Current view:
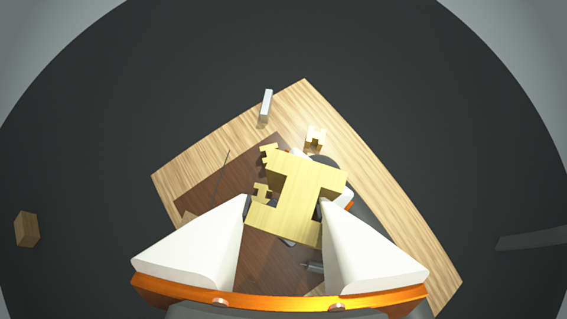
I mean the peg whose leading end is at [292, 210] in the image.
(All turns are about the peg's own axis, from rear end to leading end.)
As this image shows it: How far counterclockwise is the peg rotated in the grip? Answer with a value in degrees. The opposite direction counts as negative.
-17
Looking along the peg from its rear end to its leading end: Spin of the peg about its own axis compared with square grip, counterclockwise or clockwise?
clockwise
